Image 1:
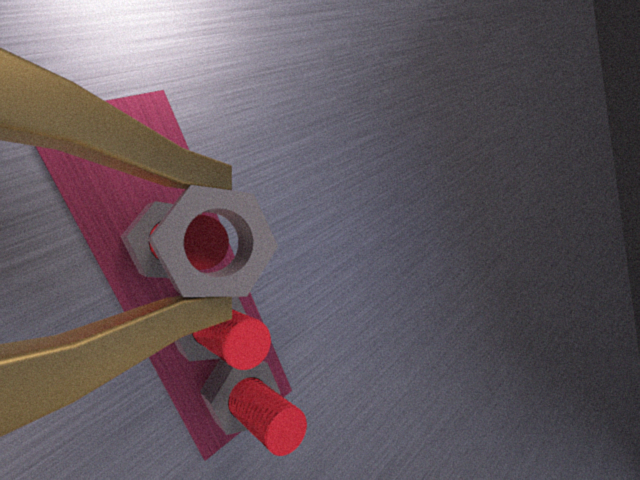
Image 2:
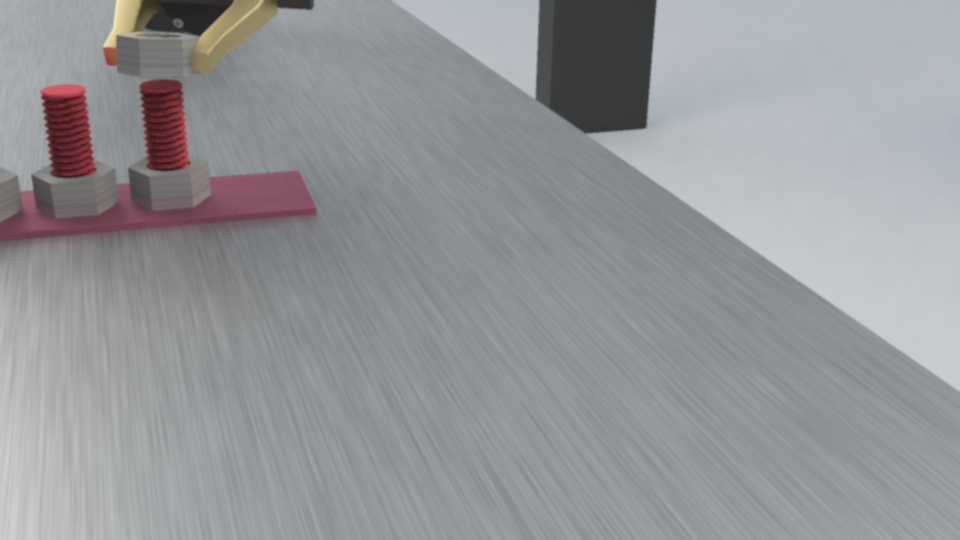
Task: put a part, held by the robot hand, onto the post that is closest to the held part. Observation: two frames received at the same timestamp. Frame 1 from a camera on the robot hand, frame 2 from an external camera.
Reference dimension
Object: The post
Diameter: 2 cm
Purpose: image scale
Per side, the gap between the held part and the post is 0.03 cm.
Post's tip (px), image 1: (203, 242)
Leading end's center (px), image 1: (208, 242)
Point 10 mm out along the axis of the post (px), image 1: (213, 242)
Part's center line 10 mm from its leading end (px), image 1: (214, 242)
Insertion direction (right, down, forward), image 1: [-0.60, -0.01, 0.80]
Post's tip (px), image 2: (160, 83)
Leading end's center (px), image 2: (159, 73)
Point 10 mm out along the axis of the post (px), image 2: (158, 62)
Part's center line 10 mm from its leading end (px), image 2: (158, 51)
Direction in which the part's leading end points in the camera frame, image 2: [-0.05, 0.96, 0.28]
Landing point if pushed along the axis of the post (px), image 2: (160, 83)
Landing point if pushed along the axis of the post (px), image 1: (203, 242)

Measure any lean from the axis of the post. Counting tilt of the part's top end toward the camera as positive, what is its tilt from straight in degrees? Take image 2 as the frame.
-6°

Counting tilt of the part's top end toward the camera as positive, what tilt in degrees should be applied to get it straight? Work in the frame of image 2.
6°

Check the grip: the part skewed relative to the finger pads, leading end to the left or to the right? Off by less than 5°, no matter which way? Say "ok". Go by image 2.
ok

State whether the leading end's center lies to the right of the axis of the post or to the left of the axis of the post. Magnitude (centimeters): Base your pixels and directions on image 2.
0.0 cm

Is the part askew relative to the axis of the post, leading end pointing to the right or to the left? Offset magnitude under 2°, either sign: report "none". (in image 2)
Left
